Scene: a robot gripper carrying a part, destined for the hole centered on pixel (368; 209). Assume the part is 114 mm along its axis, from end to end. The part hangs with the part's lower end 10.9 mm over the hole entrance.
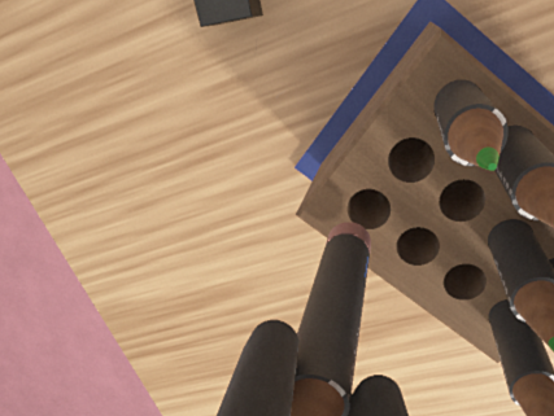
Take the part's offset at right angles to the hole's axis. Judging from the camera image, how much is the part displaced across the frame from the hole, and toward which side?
4.8 mm toward the left
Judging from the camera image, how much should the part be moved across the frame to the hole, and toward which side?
4.8 mm toward the right
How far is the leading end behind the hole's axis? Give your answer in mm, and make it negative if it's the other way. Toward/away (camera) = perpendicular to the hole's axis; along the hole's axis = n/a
9.4
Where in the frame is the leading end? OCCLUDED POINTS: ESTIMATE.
[349, 241]
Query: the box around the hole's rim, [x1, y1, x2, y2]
[347, 188, 390, 229]
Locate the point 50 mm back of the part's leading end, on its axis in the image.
[332, 315]
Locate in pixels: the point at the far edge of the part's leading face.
[346, 257]
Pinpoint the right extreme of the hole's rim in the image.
[390, 213]
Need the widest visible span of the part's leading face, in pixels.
38 px
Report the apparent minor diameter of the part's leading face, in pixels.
34 px
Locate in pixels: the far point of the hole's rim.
[364, 229]
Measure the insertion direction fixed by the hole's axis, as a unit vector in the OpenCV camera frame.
[0.14, -0.45, 0.88]
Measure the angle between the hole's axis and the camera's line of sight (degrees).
21°
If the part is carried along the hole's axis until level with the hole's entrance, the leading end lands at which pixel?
[352, 229]
